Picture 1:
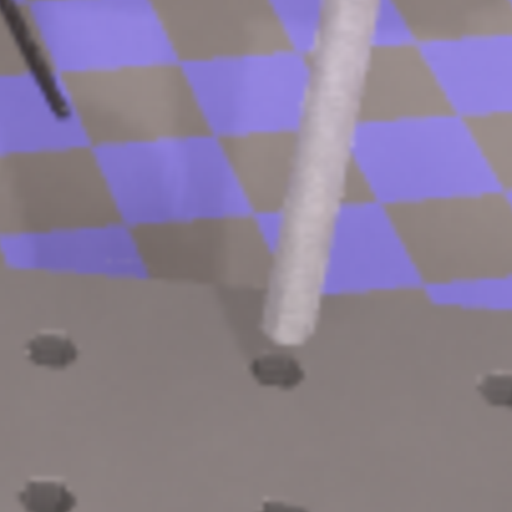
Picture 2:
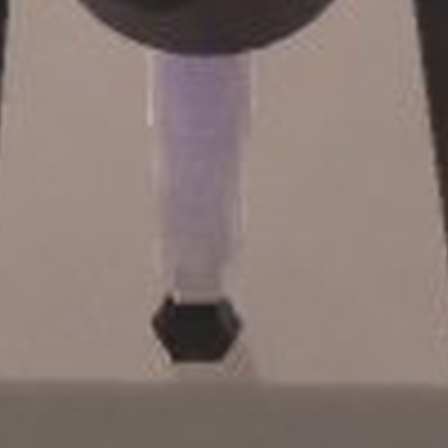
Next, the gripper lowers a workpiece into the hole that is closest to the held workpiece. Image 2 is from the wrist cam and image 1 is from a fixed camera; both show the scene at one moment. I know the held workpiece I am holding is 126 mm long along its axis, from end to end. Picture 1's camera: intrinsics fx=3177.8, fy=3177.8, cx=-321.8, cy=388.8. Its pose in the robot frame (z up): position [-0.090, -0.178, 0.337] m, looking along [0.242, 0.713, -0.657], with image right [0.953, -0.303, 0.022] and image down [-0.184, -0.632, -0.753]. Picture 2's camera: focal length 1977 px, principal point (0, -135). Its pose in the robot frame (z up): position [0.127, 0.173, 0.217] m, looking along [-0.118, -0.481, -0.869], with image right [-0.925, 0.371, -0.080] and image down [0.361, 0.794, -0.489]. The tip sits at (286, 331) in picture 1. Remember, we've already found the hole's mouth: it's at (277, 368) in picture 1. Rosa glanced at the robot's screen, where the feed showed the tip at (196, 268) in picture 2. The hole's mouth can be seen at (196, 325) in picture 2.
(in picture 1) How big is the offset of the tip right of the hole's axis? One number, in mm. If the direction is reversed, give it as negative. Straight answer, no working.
0.4
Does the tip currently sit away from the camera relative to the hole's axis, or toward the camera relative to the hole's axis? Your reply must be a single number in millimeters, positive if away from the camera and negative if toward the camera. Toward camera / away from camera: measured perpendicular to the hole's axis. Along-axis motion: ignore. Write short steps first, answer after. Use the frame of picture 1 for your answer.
Picture 1: tip at (286, 331), hole at (277, 368)
Picture 2: tip at (196, 268), hole at (196, 325)
Let g be the gap along the axis, d the offset away from picture 1's camera, and s the offset to the right in picture 1
s ≈ 0.4 mm
In picture 1 it looks 5.4 mm out along the axis: 0.77 g + 0.64 d = 5.4
In picture 2 it looks 4.9 mm out along the axis: 0.28 g - 0.95 d + 0.11 s = 4.9
Solving: g = 9.0 mm, d = -2.4 mm
So: -2.4
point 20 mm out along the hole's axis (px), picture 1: (297, 261)
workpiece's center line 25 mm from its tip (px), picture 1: (313, 192)
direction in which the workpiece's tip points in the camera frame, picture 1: [-0.02, 0.75, 0.66]
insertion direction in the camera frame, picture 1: [-0.02, 0.75, 0.66]
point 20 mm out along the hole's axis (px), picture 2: (198, 256)
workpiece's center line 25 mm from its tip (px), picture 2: (198, 167)
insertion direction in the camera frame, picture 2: [0.08, 0.49, 0.87]
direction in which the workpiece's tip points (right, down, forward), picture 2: [0.08, 0.49, 0.87]
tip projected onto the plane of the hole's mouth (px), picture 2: (196, 299)
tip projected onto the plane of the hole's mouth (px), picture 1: (277, 380)
